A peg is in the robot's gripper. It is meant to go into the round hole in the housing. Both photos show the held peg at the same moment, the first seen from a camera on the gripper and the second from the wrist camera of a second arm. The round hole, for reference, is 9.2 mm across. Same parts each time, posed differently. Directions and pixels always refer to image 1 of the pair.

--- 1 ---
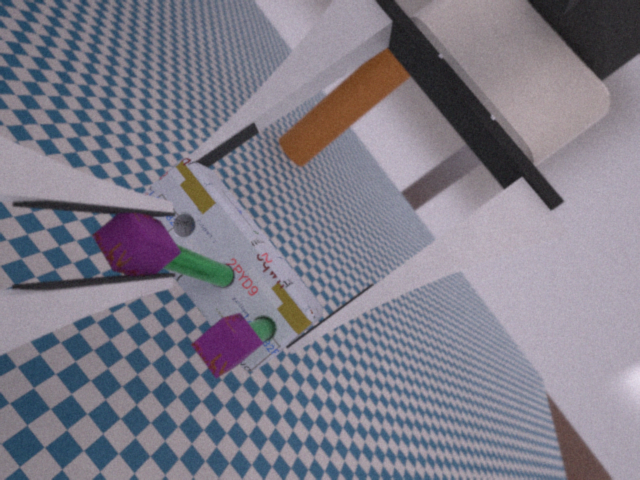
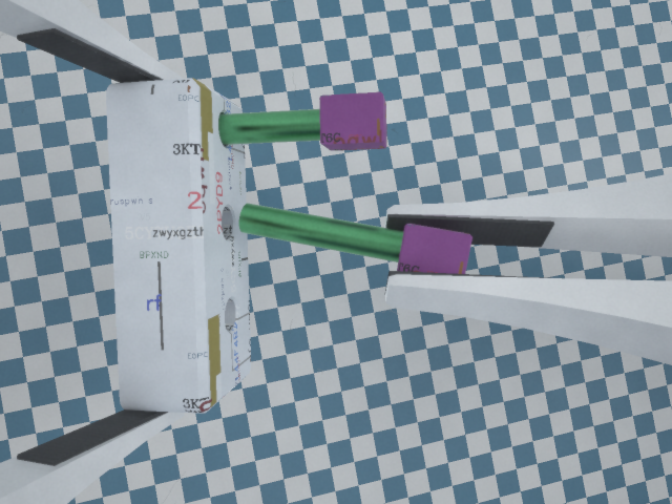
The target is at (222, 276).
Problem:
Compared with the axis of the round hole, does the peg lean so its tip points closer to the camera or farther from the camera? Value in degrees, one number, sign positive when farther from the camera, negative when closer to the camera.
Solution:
-4
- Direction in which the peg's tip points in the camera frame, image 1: [0.24, 0.25, 0.94]

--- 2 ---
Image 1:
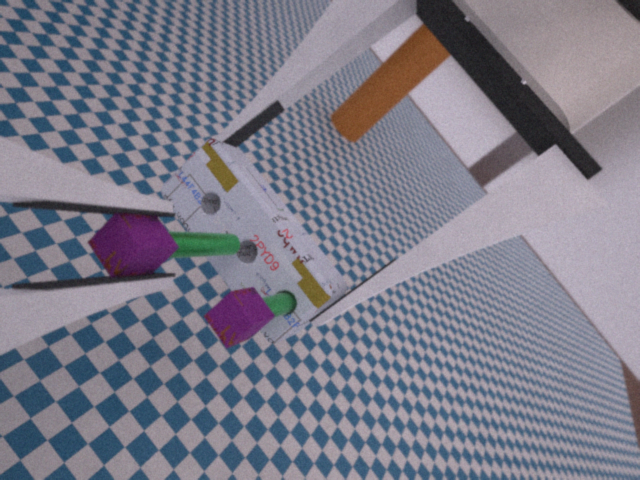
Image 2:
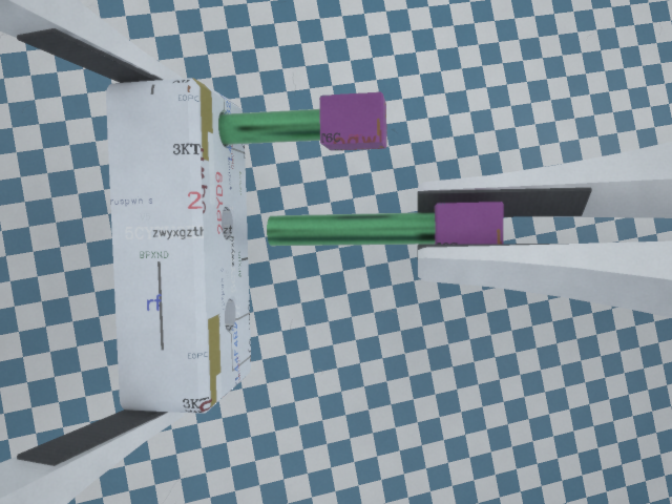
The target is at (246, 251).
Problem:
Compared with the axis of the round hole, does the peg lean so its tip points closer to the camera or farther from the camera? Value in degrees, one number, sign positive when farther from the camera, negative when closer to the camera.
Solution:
0
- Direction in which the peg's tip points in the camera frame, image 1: [0.31, 0.02, 0.95]

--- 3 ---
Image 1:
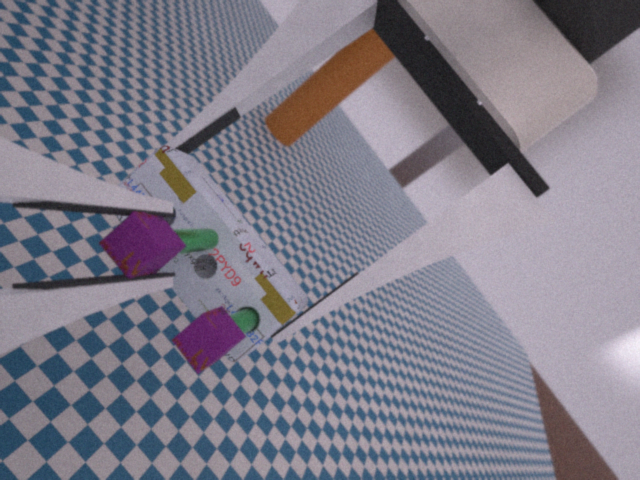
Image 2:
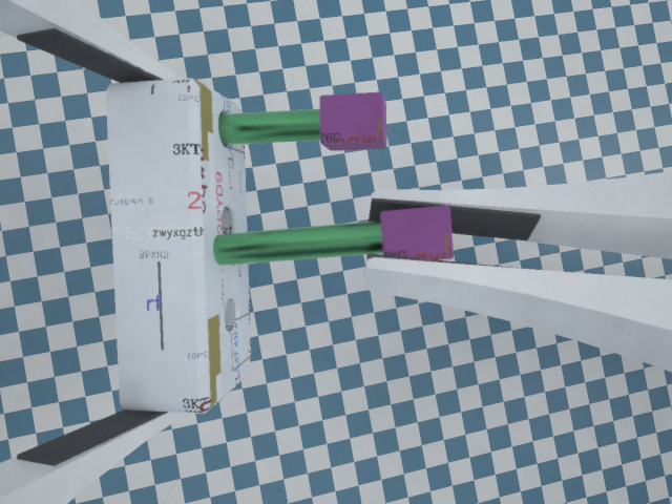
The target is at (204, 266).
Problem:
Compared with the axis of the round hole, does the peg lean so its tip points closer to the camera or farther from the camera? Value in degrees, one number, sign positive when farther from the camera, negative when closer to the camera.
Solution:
3
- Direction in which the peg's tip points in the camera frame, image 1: [0.08, -0.02, 1.00]

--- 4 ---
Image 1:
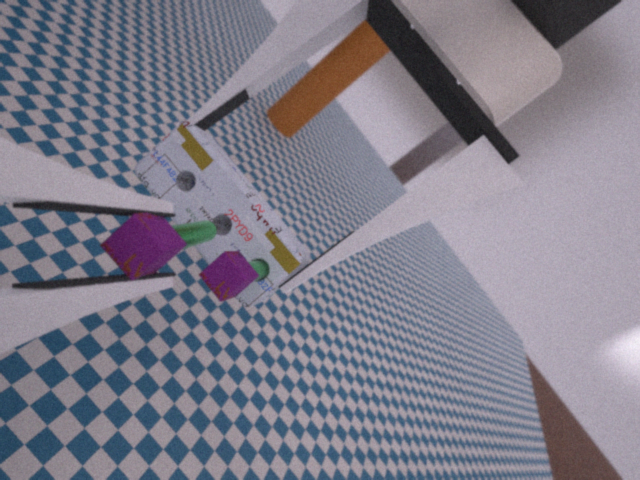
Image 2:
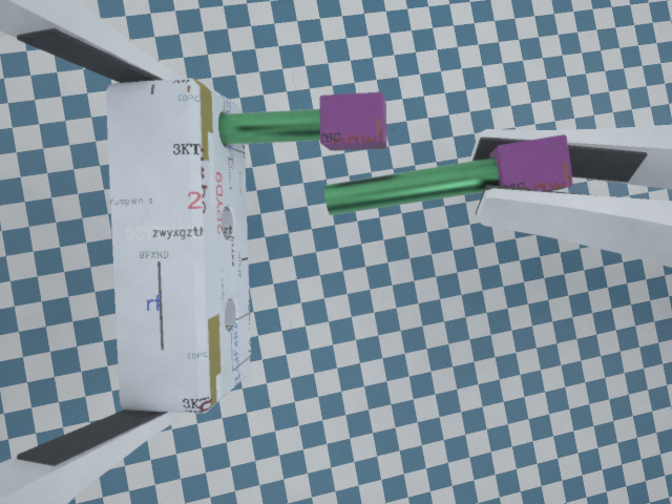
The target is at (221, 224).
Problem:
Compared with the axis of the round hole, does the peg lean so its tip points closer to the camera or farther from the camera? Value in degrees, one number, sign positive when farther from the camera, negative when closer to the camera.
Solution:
5
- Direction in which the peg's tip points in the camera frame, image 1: [0.06, -0.08, 1.00]

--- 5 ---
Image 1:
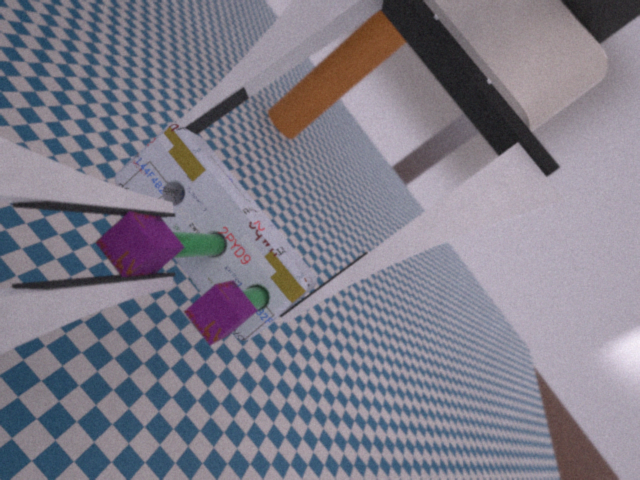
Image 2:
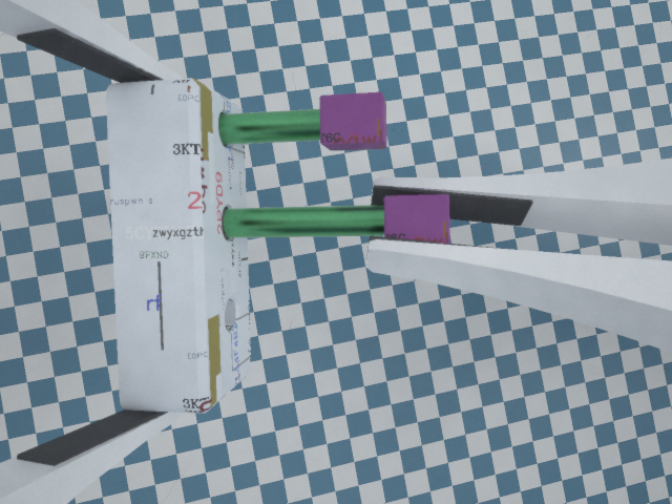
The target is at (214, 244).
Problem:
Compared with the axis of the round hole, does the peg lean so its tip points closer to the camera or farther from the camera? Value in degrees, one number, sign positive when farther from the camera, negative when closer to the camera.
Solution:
0
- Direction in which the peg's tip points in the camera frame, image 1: [0.14, 0.02, 0.99]

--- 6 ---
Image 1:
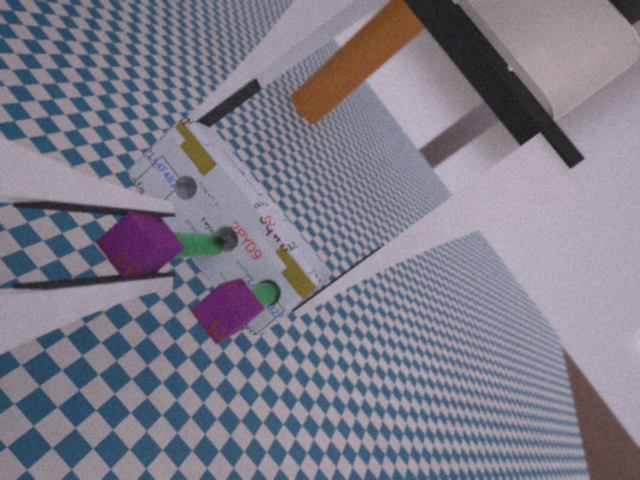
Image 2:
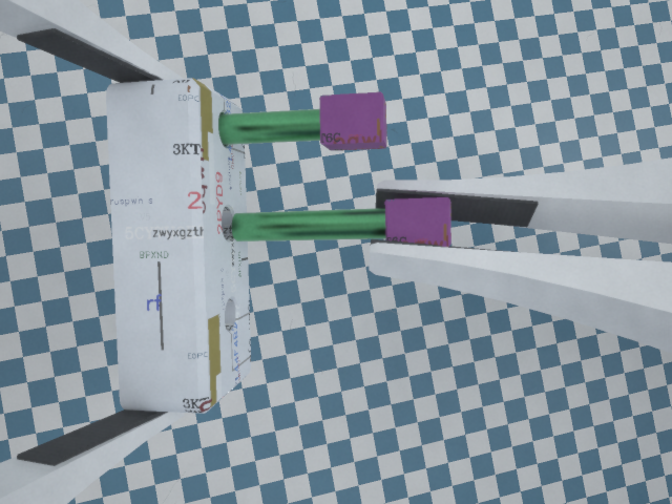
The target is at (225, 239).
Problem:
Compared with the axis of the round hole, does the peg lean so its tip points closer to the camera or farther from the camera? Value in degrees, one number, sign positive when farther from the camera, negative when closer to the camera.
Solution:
4
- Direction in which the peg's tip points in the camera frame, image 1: [0.14, 0.02, 0.99]
